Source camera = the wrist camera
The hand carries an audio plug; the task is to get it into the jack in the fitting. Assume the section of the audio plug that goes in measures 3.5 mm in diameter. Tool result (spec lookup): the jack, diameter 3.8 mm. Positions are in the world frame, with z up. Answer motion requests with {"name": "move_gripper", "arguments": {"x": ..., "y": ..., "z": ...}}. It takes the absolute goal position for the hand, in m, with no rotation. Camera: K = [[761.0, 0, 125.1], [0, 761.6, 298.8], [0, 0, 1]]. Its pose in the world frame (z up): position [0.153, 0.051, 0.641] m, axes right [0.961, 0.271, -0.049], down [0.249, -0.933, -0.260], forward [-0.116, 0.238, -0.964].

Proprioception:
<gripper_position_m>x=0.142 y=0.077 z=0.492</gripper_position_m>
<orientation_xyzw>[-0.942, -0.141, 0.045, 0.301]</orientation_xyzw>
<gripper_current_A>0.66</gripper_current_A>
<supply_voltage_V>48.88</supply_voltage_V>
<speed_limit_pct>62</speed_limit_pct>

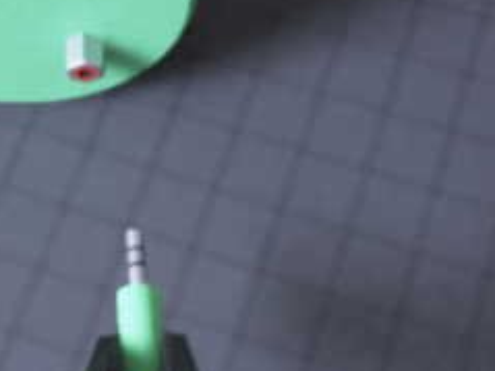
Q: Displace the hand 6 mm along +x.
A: {"name": "move_gripper", "arguments": {"x": 0.148, "y": 0.077, "z": 0.492}}
